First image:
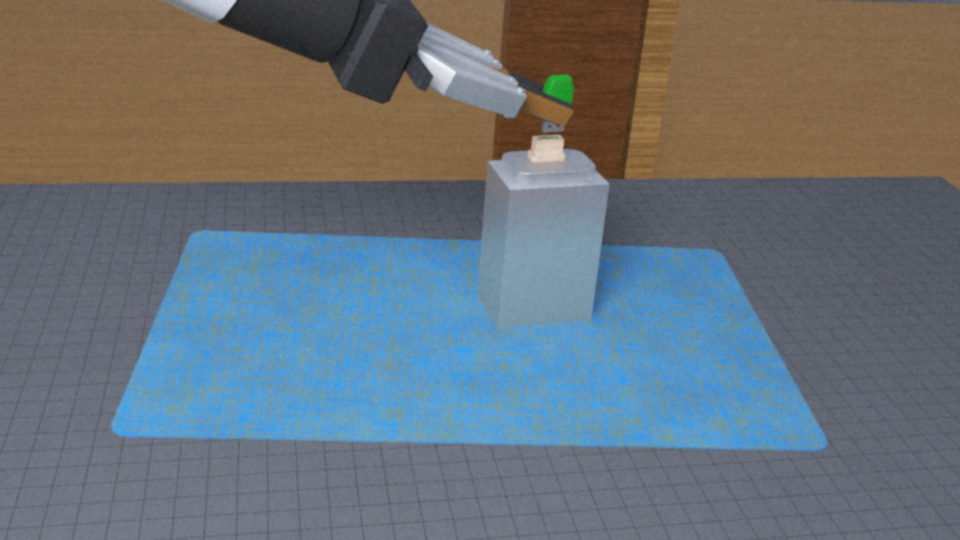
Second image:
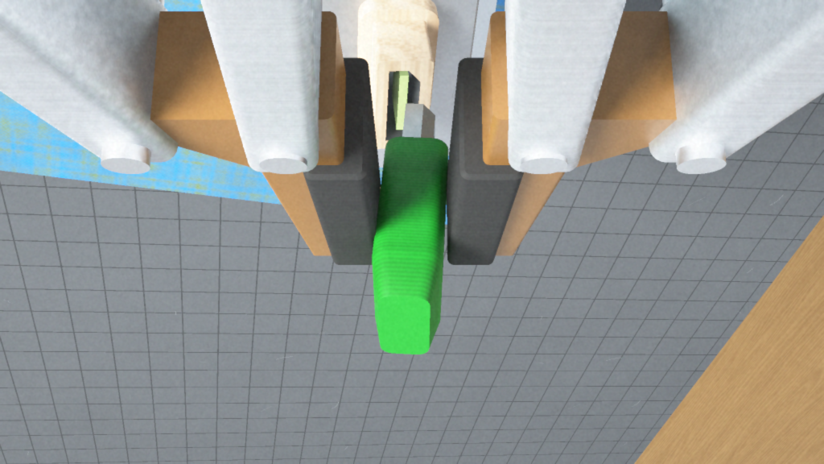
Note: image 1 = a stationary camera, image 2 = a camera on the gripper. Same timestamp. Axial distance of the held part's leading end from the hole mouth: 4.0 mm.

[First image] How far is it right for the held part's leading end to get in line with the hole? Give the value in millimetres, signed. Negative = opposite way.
-1.6
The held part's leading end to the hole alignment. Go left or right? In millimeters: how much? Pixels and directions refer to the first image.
1.6 mm left
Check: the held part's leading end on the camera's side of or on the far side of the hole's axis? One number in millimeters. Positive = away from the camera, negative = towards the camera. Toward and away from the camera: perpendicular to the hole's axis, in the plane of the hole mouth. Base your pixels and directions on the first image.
3.4
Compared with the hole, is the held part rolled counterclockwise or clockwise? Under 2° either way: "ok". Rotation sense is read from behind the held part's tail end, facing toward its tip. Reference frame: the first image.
counterclockwise
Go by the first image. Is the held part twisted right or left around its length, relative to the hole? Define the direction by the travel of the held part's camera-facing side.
right
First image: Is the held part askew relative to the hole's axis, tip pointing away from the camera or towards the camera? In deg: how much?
9° away
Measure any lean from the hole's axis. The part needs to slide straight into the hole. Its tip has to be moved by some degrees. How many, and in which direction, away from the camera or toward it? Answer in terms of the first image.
9 degrees, toward the camera.
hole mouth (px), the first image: (548, 138)
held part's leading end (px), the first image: (551, 130)
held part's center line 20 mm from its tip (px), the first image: (556, 101)
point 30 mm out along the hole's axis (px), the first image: (553, 91)
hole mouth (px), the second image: (402, 106)
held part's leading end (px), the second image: (420, 137)
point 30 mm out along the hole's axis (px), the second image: (424, 255)
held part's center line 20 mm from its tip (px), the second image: (412, 233)
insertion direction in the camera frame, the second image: [-0.10, -0.76, 0.64]
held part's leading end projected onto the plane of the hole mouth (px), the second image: (417, 119)
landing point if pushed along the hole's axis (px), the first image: (551, 136)
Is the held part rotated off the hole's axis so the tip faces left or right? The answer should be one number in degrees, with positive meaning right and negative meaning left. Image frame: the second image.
9
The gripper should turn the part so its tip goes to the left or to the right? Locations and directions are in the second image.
So the tip goes to the left.
